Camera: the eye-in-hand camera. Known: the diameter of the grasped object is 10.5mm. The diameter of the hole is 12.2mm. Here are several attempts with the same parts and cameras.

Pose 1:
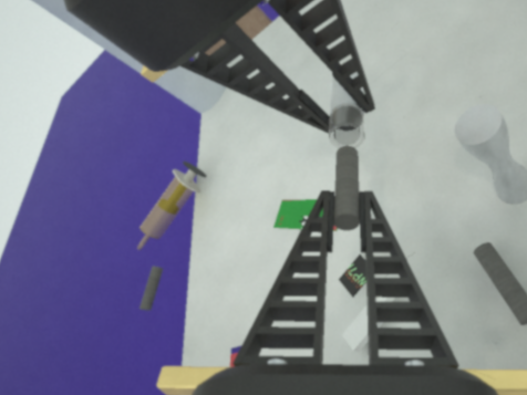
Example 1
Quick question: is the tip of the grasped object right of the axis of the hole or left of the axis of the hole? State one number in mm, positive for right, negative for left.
+0.2

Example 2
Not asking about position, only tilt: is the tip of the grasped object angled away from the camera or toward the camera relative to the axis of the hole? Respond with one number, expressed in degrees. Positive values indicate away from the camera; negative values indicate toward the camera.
+3.0

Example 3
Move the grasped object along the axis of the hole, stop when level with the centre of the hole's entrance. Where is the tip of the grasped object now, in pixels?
x=347, y=143

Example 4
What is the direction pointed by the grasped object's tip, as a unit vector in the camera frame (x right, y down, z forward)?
[0.01, -0.75, 0.66]

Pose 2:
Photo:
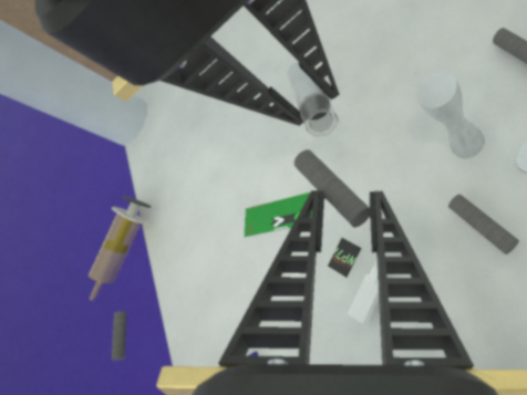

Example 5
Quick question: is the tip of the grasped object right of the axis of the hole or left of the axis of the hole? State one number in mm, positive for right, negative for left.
-14.4

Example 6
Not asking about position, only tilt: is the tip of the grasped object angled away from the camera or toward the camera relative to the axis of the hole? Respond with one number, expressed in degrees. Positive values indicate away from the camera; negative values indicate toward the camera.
-7.6

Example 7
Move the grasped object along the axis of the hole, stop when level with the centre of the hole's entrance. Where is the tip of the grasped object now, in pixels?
x=292, y=126

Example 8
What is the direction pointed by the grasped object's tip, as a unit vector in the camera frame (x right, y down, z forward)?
[-0.62, -0.64, 0.46]

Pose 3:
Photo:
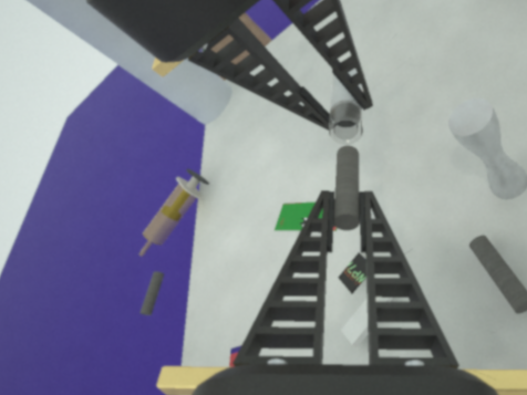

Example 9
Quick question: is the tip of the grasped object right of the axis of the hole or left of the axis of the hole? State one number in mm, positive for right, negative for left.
+1.1

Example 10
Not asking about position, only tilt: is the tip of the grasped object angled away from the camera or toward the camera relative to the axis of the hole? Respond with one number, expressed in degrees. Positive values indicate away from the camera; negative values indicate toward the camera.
-0.2

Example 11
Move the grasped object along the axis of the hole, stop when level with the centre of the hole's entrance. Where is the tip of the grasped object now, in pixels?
x=348, y=133

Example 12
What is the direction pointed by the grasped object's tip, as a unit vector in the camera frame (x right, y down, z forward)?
[0.02, -0.75, 0.66]

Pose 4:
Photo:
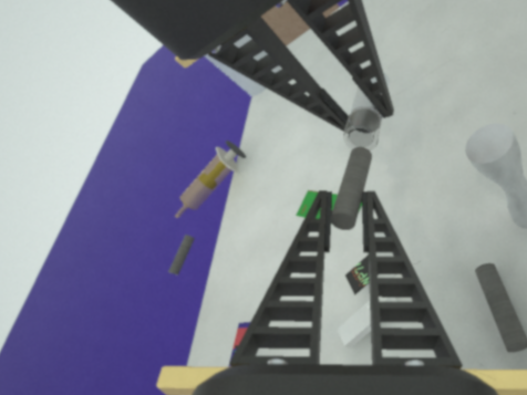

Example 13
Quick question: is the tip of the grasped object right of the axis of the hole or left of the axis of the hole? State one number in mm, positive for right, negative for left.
+2.2

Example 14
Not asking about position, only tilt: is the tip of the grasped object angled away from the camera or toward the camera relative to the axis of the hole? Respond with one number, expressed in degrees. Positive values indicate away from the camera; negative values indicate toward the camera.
+4.4

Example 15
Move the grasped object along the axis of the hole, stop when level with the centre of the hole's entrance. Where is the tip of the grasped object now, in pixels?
x=364, y=141

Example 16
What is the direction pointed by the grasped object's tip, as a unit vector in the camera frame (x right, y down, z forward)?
[0.21, -0.73, 0.65]

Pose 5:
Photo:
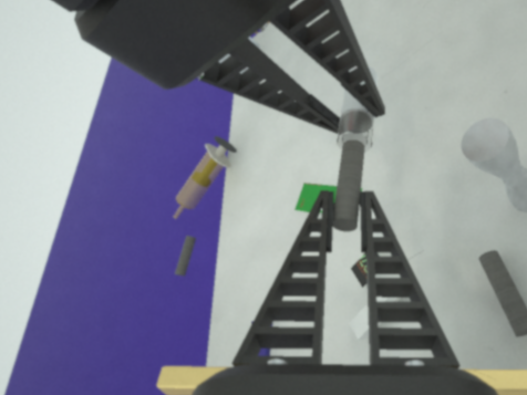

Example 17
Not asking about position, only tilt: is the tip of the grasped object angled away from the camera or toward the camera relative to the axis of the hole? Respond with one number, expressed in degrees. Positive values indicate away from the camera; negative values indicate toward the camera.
0.0

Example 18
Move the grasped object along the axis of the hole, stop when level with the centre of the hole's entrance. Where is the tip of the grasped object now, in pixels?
x=354, y=137

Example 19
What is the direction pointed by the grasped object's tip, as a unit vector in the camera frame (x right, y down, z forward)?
[0.10, -0.84, 0.53]
